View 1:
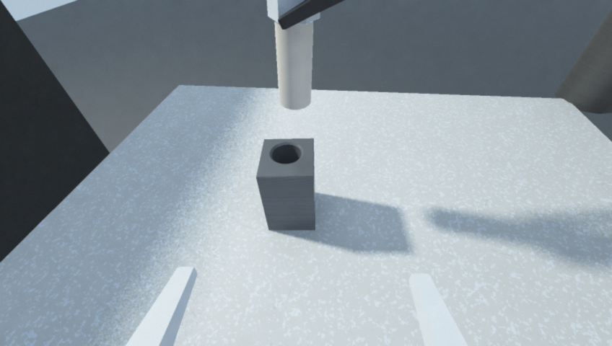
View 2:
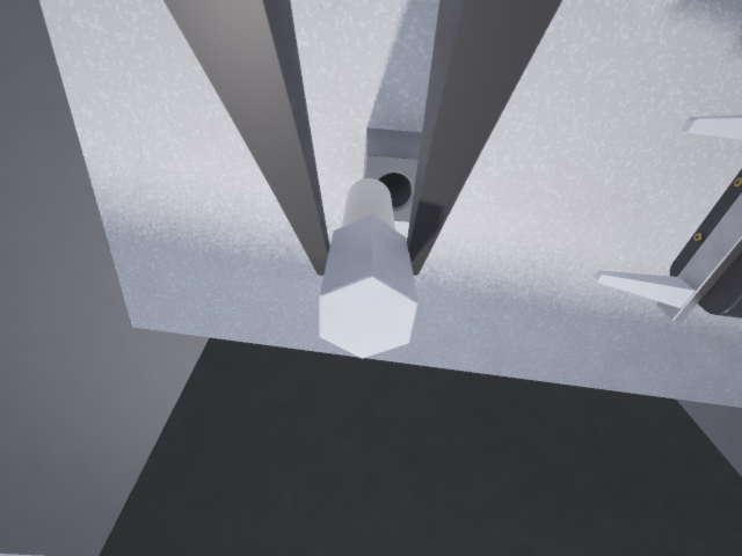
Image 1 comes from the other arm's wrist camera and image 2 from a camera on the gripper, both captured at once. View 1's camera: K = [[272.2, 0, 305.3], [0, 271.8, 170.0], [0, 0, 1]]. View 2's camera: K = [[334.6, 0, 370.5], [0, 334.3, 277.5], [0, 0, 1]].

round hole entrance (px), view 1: [286, 152]
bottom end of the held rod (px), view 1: [295, 102]
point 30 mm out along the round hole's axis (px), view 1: [282, 121]
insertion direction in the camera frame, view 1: [0.04, 0.72, 0.70]
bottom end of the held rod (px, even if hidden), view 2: [368, 199]
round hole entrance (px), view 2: [393, 192]
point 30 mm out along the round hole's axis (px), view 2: [396, 211]
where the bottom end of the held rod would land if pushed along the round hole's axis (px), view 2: [368, 176]
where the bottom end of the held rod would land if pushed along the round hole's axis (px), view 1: [297, 139]
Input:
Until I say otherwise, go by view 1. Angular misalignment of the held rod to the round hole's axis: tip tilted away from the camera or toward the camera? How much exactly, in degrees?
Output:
toward, 1 degree
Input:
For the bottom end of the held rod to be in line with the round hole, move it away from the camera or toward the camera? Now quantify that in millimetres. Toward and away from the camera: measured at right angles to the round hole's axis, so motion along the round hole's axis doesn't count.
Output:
toward, 16 mm
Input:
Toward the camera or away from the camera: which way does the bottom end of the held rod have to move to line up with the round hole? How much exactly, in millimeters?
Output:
toward, 16 mm
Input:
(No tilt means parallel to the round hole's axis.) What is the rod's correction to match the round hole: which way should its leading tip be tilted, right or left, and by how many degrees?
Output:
Right, 3 degrees
